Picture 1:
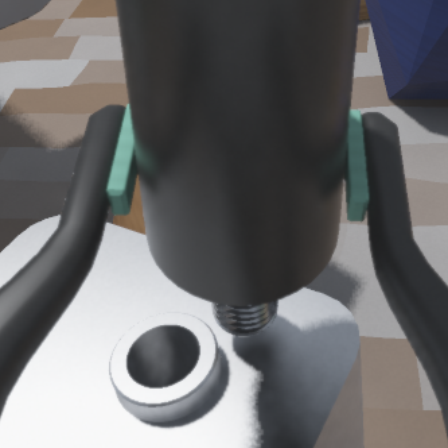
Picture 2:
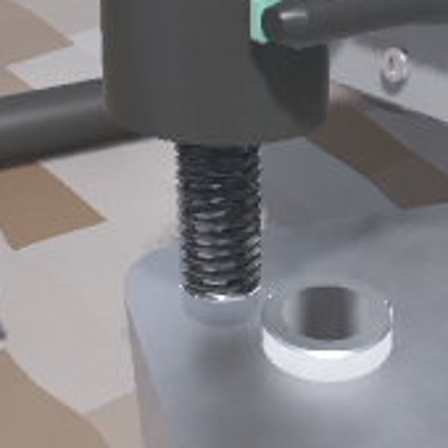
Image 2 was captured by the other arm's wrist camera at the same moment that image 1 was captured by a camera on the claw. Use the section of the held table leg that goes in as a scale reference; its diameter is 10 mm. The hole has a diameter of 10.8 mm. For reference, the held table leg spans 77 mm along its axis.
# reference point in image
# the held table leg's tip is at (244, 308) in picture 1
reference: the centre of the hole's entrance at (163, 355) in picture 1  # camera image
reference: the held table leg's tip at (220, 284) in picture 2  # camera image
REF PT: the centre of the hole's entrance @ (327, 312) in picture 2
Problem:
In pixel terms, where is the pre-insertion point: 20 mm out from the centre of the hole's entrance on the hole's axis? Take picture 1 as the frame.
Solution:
(132, 260)
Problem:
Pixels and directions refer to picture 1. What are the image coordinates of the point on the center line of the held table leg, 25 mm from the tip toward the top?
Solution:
(242, 202)
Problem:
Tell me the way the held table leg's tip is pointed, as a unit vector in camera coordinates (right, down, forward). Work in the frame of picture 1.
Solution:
[-0.03, 0.69, 0.72]
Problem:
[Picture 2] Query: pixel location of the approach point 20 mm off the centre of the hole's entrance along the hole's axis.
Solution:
(331, 162)
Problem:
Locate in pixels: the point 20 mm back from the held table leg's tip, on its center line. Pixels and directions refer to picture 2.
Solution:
(217, 118)
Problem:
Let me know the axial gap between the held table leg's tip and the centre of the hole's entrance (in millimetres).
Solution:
1
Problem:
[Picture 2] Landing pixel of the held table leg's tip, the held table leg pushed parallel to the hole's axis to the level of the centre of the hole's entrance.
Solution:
(220, 291)
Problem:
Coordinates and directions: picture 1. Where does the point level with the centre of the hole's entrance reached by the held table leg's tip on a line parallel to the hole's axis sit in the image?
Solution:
(245, 312)
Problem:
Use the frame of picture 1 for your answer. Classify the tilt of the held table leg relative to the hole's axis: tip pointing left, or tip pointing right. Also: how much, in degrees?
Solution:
4° left
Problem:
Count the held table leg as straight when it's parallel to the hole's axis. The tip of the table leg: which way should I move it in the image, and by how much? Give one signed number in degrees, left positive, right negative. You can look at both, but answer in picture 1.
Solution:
-4°
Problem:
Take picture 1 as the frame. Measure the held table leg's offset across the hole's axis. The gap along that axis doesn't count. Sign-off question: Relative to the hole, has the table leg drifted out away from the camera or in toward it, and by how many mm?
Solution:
Out away from the camera, 3 mm
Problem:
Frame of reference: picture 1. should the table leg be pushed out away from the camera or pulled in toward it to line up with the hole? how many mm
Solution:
pulled in toward the camera, 3 mm
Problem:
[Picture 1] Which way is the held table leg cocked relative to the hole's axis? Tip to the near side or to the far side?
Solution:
far side
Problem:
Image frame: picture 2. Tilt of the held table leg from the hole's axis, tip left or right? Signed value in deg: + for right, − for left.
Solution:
-1
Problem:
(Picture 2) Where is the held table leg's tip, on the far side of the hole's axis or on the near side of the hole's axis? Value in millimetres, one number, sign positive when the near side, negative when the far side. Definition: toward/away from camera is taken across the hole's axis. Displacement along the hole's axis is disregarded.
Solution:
-4
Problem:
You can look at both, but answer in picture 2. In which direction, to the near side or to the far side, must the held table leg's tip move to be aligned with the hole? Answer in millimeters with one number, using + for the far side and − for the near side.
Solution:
-4
